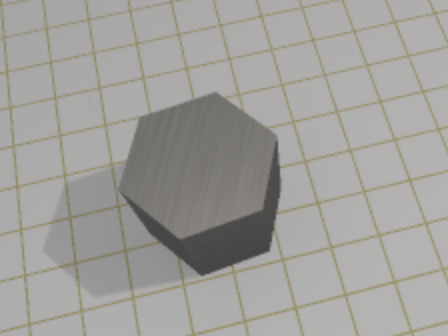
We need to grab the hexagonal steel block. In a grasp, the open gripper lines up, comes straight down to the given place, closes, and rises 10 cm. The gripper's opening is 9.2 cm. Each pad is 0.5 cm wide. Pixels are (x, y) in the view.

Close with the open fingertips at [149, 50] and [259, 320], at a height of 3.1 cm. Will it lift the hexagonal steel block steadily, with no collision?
Yes
